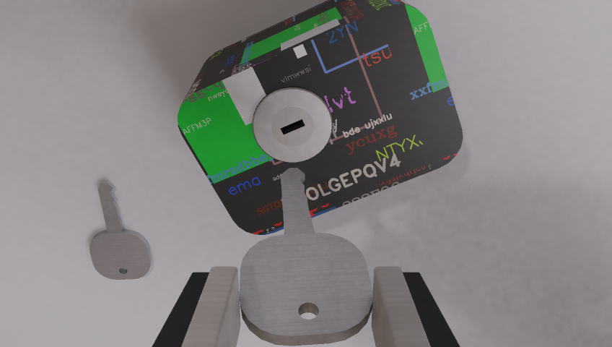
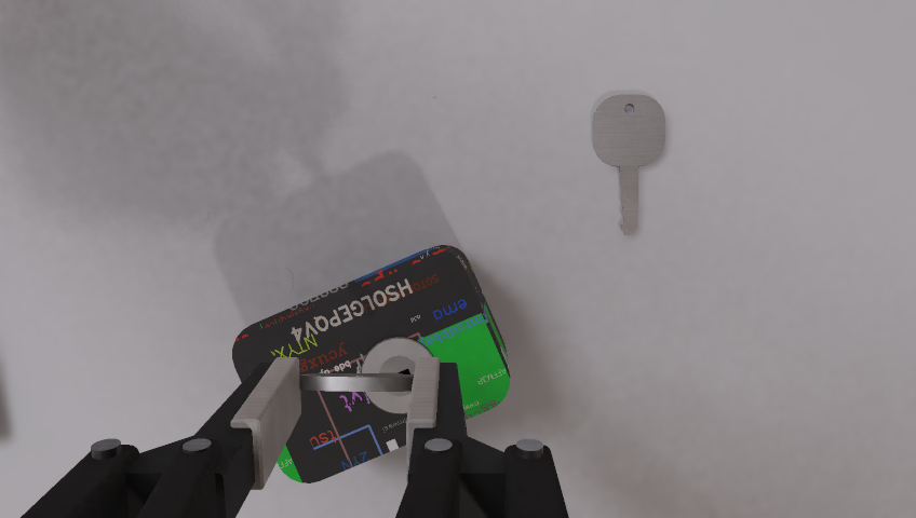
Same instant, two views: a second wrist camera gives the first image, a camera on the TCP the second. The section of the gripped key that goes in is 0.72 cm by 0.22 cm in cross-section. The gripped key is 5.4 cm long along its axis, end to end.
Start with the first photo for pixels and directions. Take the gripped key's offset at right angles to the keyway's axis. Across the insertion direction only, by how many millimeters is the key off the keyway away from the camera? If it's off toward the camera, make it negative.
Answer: +4.3 mm
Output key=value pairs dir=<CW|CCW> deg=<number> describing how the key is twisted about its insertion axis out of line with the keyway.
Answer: dir=CW deg=24
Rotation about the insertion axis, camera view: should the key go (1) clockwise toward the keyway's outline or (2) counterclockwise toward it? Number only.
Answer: 2
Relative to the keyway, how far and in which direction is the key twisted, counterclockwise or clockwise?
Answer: It's twisted 24° clockwise.
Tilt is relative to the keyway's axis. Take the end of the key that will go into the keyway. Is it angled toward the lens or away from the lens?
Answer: Toward the lens
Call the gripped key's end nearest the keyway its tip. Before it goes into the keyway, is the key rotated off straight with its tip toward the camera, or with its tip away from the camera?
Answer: It's rotated with its tip toward the camera.
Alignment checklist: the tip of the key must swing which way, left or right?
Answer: right
